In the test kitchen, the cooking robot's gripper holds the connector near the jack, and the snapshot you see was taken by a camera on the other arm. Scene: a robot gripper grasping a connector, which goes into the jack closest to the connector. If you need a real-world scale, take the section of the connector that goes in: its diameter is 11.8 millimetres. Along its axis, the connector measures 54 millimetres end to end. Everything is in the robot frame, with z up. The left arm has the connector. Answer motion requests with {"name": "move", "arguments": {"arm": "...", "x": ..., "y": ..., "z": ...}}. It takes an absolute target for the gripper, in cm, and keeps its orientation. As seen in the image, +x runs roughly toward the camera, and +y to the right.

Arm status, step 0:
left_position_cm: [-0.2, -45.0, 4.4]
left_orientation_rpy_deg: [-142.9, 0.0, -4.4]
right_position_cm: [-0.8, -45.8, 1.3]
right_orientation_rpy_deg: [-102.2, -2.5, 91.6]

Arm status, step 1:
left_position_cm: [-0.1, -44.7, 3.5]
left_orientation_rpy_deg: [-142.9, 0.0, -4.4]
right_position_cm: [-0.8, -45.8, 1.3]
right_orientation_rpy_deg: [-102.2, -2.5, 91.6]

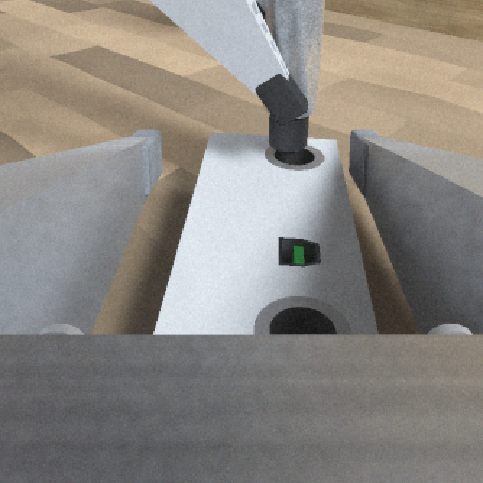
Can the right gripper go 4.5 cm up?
{"name": "move", "arguments": {"arm": "right", "x": -0.8, "y": -45.8, "z": 5.8}}

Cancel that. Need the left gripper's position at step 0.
[-0.2, -45.0, 4.4]
